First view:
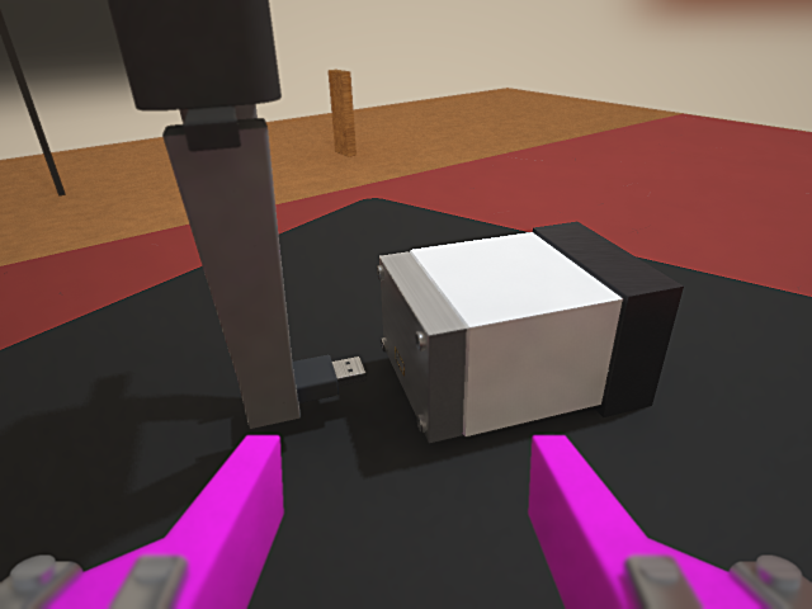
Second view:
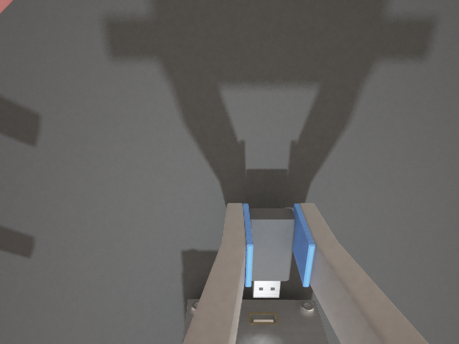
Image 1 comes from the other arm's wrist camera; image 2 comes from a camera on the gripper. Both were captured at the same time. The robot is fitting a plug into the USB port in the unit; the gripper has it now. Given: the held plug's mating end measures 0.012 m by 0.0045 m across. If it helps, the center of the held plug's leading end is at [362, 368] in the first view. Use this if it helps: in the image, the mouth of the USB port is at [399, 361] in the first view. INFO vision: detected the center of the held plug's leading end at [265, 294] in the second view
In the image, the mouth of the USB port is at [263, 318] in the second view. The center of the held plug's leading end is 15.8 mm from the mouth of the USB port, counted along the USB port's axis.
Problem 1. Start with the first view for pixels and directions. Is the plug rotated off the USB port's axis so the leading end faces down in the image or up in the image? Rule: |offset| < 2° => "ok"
ok
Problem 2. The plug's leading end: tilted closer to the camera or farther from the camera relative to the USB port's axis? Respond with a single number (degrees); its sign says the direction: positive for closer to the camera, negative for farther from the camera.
-0.4
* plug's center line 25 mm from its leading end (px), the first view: [302, 380]
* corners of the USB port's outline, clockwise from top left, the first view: [395, 348], [403, 364], [403, 374], [395, 357]
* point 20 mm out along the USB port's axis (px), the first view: [353, 370]
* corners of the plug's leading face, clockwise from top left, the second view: [252, 290], [277, 290], [279, 298], [253, 298]
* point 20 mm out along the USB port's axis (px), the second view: [266, 287]
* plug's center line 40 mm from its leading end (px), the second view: [270, 222]
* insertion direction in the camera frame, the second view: [-0.01, 0.90, 0.44]
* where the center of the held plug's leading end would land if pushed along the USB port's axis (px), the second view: [263, 318]
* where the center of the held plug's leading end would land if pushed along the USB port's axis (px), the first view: [399, 361]
